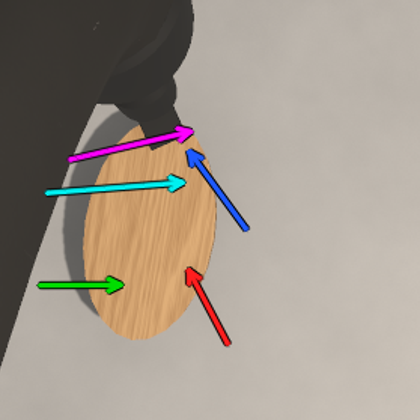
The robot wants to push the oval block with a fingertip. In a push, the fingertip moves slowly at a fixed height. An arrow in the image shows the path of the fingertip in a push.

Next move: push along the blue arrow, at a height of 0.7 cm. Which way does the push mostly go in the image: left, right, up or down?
up

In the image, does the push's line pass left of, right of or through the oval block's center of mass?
Right of it

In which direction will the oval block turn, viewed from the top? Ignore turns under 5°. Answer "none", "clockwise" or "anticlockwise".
anticlockwise
